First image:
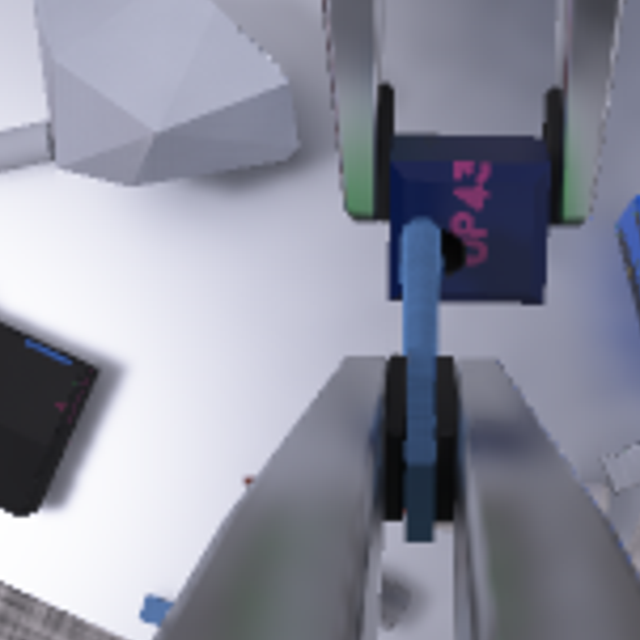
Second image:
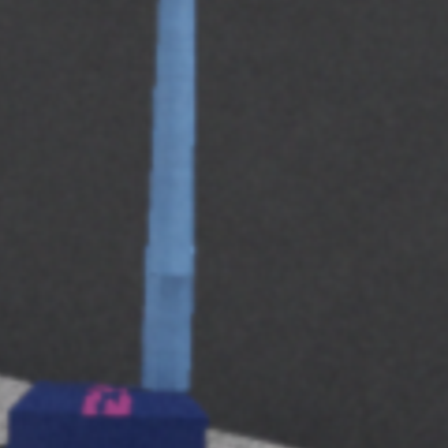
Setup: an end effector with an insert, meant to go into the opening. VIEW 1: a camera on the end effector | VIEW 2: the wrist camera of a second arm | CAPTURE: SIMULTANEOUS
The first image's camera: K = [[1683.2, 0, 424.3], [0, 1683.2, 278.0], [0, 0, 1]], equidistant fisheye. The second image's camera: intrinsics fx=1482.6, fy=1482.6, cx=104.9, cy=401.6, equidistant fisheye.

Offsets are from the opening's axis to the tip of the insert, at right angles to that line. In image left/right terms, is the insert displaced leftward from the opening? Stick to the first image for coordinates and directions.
Yes
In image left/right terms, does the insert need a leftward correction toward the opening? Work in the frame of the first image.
No
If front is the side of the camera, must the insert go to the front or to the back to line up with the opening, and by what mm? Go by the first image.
To the back, 2.2 mm.
